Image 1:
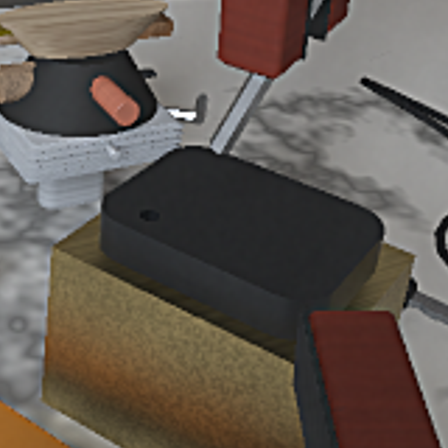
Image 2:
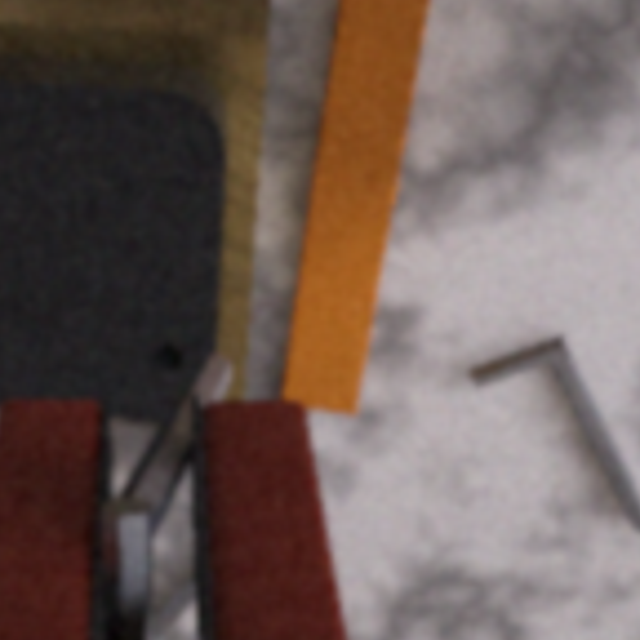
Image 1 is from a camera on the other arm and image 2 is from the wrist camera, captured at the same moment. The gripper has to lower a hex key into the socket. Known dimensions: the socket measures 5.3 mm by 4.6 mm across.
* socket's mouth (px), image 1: (150, 215)
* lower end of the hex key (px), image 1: (218, 148)
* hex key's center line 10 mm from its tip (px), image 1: (241, 110)
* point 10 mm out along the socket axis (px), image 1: (154, 177)
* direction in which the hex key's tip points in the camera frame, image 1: [-0.42, 0.78, 0.46]
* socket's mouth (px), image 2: (167, 357)
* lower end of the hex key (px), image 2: (214, 369)
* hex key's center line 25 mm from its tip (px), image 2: (179, 436)
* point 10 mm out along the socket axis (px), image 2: (161, 397)
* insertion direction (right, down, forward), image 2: [0.11, -0.42, 0.90]
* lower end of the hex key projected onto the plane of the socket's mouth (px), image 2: (225, 257)
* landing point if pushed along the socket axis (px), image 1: (201, 263)
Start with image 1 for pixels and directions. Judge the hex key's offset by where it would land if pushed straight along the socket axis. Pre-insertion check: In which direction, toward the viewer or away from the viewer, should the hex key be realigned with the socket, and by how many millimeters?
Away from the viewer, 15.9 mm
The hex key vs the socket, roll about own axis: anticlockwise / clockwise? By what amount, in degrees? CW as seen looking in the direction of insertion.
Unclear from this view: probably between 23 degrees clockwise and 13 degrees anticlockwise. I'd look again from closer, or from another side.
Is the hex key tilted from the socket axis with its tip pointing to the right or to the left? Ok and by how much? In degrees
left, 20 degrees
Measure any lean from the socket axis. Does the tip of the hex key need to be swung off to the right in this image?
Yes.
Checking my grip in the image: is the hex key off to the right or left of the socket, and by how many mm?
Right, 12.6 mm
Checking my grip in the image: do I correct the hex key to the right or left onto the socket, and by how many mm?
Left, 12.6 mm
